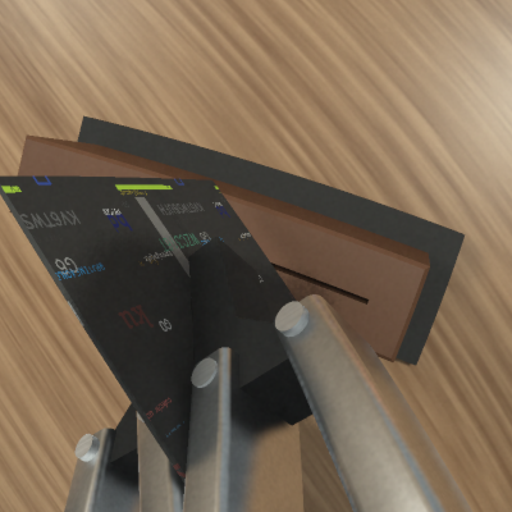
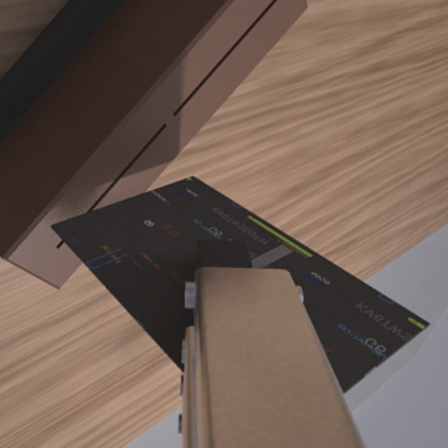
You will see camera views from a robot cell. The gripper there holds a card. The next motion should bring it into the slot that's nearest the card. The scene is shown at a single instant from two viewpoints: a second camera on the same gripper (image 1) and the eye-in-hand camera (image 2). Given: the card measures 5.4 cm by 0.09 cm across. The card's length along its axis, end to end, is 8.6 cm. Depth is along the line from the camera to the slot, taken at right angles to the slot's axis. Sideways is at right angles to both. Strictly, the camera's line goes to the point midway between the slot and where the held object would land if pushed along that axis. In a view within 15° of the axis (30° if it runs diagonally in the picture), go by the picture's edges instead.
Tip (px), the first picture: (269,263)
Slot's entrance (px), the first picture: (275,267)
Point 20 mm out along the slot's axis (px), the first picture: (255,275)
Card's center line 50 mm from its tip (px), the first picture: (197,294)
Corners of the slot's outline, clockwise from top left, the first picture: (192,233), (366,298), (364,303), (191,238)
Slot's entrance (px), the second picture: (111,186)
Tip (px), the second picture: (127,199)
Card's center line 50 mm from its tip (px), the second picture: (234,283)
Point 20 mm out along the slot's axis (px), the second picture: (145,214)
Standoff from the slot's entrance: 8 mm
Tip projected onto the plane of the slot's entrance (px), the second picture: (114,188)
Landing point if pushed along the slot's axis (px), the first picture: (276,260)
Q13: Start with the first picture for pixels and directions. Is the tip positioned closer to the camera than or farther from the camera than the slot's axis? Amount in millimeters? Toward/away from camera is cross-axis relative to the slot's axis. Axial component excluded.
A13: Closer, 1 mm
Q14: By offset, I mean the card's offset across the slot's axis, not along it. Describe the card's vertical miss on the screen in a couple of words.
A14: Too far up
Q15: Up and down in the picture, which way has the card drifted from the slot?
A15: Up
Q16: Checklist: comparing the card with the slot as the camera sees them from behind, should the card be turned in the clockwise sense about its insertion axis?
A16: No
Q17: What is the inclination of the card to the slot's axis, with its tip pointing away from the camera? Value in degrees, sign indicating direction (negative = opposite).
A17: -1
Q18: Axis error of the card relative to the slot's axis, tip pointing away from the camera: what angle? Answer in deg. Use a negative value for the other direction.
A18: -1
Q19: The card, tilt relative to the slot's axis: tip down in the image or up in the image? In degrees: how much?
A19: Up, 1°
